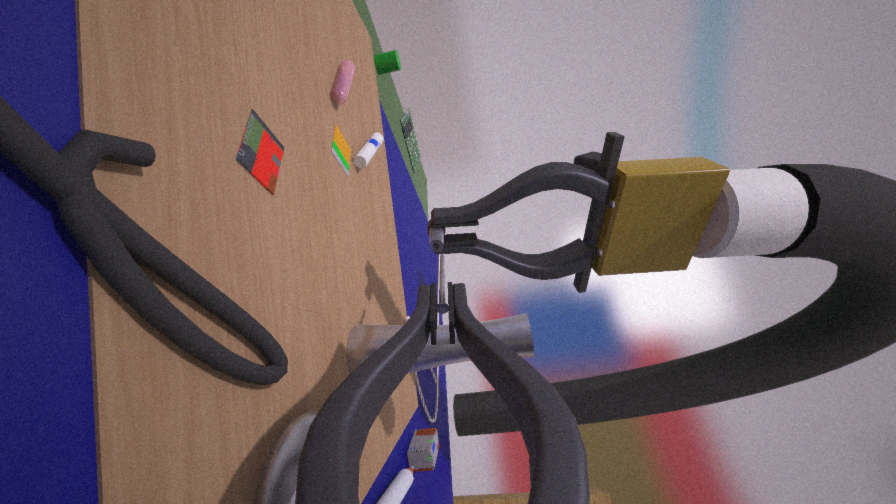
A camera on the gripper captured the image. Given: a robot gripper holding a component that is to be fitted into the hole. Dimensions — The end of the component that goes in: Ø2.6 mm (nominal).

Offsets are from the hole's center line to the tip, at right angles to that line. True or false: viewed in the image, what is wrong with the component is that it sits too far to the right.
True
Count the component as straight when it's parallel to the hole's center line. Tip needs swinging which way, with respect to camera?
Toward the camera.
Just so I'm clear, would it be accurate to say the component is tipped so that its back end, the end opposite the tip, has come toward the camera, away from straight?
Yes
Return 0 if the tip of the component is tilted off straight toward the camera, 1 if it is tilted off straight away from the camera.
1
